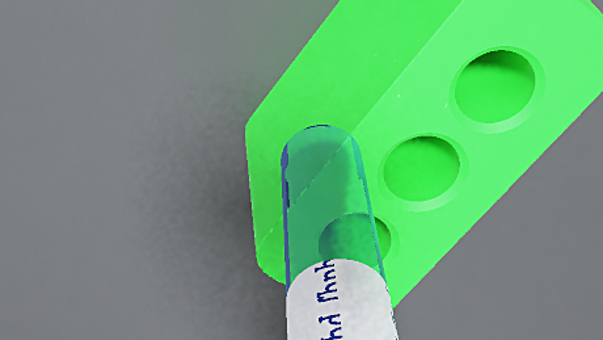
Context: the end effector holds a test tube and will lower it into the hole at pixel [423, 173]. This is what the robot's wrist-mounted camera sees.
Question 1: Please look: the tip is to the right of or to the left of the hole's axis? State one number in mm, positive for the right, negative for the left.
-20

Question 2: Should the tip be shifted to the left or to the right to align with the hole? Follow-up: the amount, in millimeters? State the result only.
right, 20 mm

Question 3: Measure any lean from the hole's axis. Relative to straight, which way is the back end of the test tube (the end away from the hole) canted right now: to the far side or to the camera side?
Camera side

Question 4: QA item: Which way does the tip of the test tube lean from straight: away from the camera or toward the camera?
The tip leans 4° away from the camera.

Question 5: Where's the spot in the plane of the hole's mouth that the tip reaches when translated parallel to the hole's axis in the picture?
[313, 123]

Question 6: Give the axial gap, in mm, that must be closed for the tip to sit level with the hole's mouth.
15 mm

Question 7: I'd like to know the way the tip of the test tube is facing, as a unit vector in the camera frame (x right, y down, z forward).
[0.00, -0.51, 0.86]

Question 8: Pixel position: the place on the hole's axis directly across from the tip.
[437, 210]

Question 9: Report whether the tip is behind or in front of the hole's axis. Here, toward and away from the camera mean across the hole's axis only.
in front

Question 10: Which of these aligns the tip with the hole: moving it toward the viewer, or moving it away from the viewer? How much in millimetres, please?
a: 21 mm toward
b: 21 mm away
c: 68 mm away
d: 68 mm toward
b

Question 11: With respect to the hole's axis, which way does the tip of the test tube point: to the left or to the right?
right

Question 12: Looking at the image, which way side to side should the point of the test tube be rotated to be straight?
Left

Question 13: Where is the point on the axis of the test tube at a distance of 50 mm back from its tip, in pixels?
[338, 306]

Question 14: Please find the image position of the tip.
[320, 158]

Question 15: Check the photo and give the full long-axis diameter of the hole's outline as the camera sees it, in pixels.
79 px

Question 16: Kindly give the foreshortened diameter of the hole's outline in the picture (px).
64 px

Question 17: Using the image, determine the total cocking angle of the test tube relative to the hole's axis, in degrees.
4°
